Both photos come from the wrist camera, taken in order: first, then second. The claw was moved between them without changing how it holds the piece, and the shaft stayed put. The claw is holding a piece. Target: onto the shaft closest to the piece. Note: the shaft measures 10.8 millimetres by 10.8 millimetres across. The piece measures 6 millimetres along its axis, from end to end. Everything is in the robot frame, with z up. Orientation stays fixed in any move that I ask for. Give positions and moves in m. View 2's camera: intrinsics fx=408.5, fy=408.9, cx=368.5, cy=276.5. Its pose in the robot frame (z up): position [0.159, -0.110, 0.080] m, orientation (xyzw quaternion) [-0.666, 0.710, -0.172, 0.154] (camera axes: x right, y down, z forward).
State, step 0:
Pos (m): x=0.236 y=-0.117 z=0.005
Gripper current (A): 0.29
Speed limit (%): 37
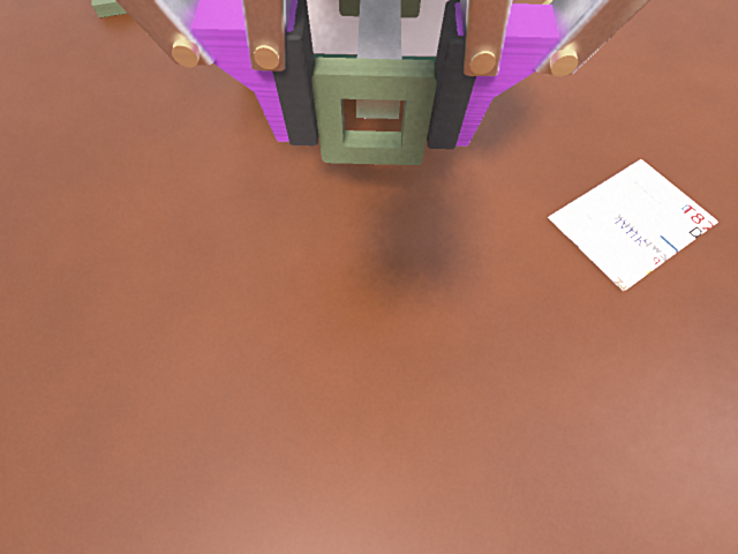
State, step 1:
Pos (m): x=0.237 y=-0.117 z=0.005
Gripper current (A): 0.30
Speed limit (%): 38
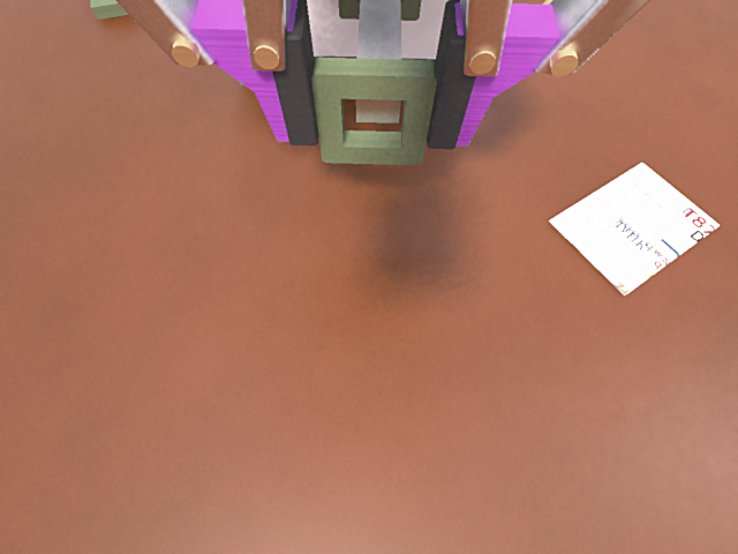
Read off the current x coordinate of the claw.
0.237 m
